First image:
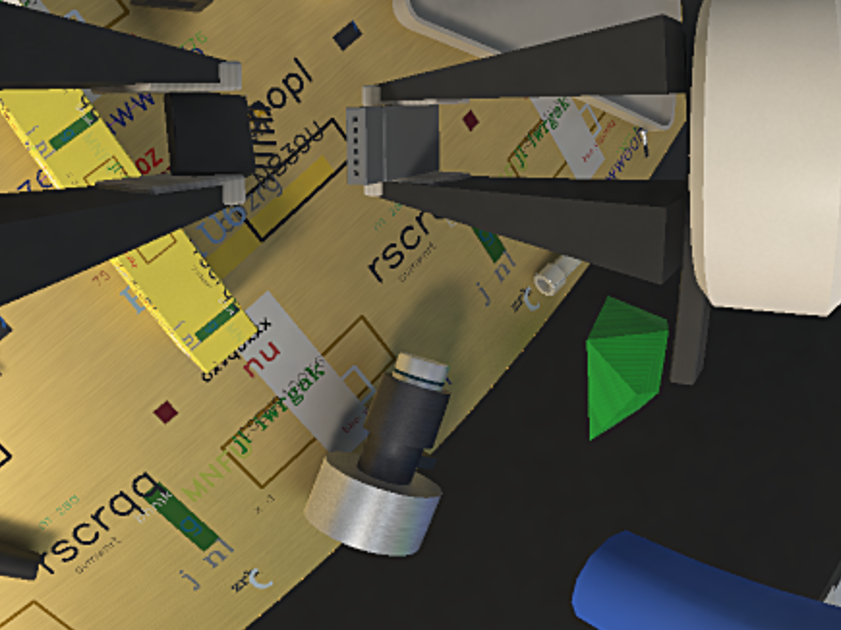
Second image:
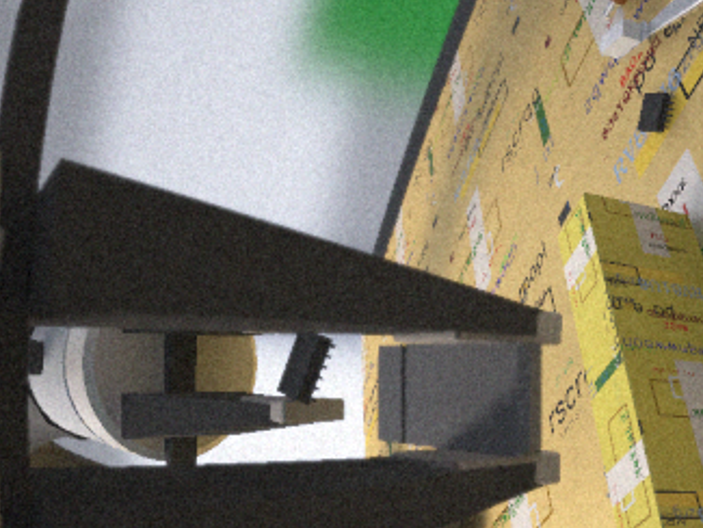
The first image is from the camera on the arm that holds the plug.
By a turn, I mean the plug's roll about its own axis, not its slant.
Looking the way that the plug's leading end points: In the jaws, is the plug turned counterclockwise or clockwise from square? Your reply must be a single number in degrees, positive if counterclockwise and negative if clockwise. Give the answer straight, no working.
19

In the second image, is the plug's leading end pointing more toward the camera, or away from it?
toward
